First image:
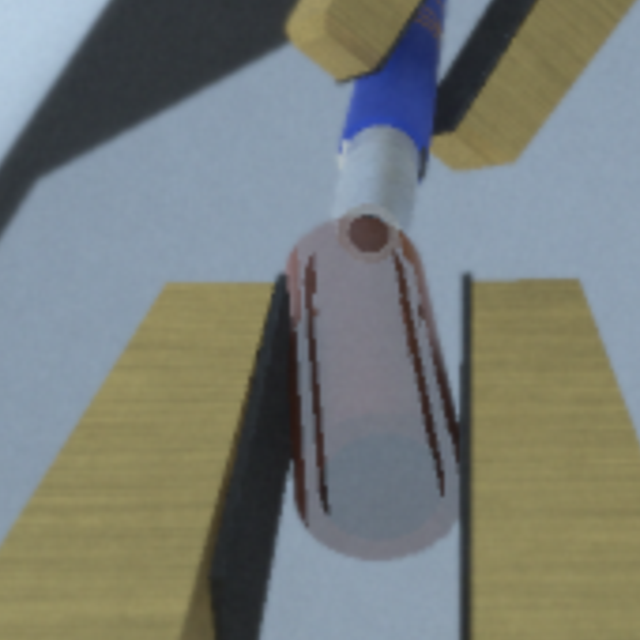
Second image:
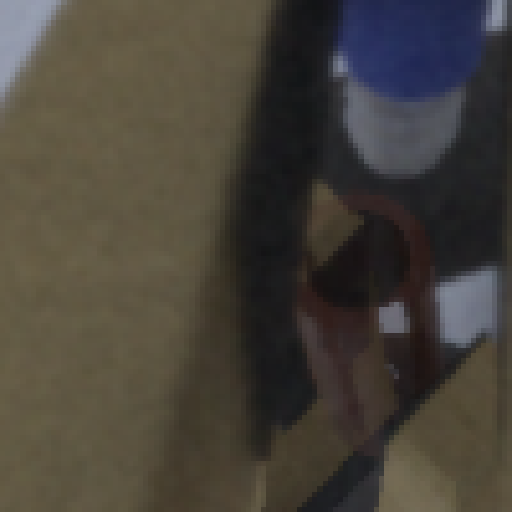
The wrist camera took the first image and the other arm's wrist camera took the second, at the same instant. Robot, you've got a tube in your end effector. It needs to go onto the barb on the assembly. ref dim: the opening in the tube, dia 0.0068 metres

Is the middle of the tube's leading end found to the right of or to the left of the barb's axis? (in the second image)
Left

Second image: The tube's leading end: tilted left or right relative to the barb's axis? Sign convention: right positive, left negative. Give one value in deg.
-6

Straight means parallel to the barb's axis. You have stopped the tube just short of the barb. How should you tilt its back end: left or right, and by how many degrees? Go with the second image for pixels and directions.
Left, 6°

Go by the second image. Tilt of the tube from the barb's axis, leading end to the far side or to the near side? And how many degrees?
Far side, 5°

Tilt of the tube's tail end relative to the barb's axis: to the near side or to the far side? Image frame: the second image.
Near side

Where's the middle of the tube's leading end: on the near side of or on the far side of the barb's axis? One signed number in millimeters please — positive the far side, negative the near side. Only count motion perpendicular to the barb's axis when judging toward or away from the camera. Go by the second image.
-2.9

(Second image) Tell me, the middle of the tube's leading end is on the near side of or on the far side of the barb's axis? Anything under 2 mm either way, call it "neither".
Near side

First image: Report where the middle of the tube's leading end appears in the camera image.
(354, 279)

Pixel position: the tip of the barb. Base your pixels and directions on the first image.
(369, 233)

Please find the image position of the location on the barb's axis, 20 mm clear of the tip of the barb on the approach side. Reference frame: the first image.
(347, 354)

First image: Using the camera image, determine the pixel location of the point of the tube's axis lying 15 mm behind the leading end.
(368, 384)

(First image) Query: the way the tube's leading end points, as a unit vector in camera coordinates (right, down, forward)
[-0.15, -0.49, 0.86]

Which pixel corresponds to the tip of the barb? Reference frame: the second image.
(400, 136)

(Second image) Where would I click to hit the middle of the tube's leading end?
(357, 259)

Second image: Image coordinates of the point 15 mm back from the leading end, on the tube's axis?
(374, 340)

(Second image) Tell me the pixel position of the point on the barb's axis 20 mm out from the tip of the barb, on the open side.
(389, 238)

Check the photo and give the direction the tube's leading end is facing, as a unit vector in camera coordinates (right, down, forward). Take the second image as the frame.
[0.00, -0.48, -0.88]

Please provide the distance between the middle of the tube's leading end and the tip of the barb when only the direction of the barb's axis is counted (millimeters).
15.7 mm

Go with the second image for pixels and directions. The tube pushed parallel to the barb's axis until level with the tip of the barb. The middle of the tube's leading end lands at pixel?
(362, 181)

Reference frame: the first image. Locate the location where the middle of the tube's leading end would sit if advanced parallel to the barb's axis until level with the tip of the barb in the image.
(371, 191)
